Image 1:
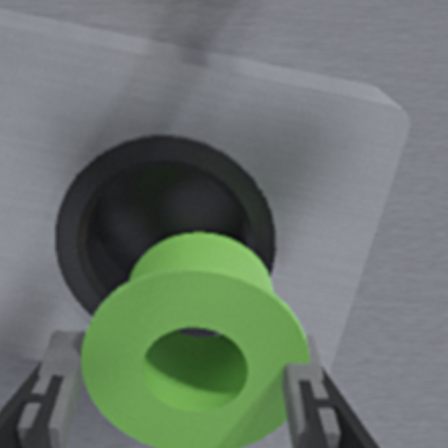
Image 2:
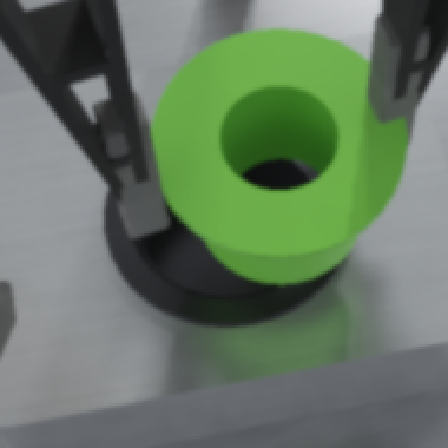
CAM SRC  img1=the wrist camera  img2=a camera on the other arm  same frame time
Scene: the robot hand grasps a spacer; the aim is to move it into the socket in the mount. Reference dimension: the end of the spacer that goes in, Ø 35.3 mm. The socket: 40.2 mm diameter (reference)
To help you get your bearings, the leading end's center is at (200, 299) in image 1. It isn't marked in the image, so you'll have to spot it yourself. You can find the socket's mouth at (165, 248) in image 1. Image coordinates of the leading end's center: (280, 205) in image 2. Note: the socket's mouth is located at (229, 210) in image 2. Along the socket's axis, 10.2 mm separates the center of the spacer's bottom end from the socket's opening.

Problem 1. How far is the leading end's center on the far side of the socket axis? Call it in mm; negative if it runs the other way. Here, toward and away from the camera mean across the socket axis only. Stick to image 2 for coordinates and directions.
-5.8

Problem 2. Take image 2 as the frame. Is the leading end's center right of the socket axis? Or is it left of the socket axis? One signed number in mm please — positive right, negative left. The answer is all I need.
11.1

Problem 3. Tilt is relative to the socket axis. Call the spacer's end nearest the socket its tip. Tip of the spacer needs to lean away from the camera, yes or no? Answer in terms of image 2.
No

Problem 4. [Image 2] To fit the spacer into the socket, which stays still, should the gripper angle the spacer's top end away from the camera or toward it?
Angle the top end 6 degrees away from the camera.
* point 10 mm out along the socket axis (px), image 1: (163, 264)
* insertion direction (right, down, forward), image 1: [0.00, -0.50, 0.87]
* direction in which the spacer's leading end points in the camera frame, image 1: [0.04, -0.57, 0.82]
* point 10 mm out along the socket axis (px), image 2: (226, 185)
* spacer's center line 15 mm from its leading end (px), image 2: (279, 172)
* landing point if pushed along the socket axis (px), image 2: (281, 230)
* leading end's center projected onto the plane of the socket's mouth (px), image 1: (200, 282)

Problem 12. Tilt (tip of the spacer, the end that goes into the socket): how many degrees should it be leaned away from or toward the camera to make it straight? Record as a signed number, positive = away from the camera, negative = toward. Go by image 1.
5°

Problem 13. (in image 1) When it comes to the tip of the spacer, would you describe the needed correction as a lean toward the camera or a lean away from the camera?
Away

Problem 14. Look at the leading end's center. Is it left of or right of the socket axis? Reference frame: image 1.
right

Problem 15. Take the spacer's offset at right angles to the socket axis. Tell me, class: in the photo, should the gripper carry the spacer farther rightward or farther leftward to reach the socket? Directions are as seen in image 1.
It should carry it farther leftward.
